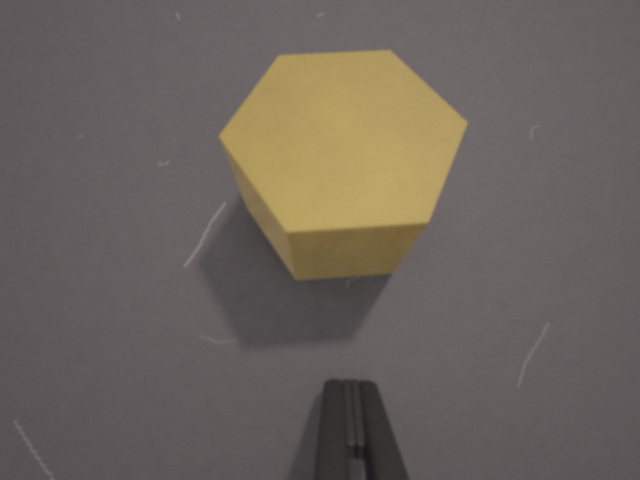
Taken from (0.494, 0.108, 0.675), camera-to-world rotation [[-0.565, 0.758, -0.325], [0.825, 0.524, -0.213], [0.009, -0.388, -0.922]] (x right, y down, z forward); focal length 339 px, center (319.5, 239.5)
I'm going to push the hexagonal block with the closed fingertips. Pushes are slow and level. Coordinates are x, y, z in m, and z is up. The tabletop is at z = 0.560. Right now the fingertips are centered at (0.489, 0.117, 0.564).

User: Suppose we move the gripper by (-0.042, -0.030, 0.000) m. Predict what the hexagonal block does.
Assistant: It slides along with almost no turn.

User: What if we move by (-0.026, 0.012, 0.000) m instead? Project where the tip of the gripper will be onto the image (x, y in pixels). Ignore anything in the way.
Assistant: (424, 334)

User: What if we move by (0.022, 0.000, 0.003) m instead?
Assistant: (308, 457)

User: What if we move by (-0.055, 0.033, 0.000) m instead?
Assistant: (523, 298)
